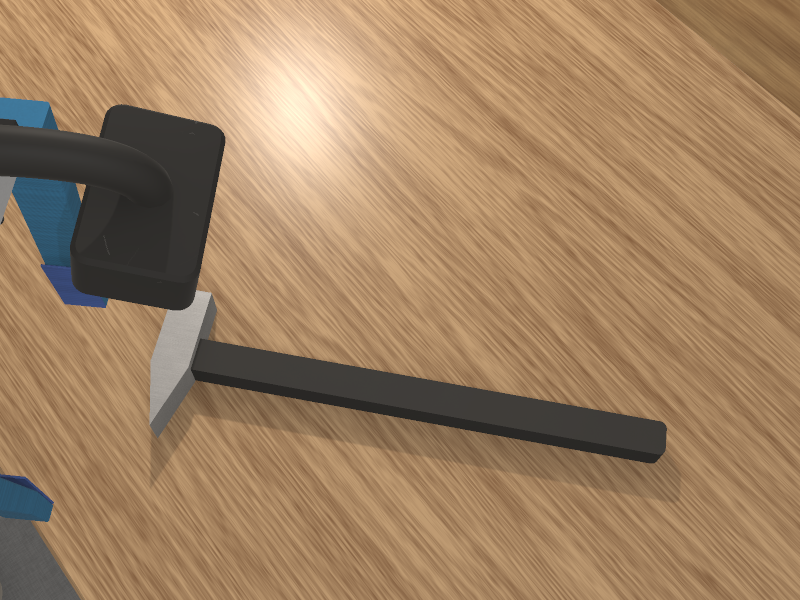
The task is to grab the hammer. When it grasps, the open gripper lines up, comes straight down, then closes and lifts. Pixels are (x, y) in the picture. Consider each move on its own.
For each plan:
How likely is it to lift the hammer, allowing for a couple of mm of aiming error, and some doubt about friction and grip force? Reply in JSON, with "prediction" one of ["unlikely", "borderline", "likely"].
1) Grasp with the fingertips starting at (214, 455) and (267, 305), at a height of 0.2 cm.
{"prediction": "likely"}
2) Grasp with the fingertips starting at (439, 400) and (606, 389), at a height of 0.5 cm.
{"prediction": "unlikely"}
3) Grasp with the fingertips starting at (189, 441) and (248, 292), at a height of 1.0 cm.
{"prediction": "likely"}
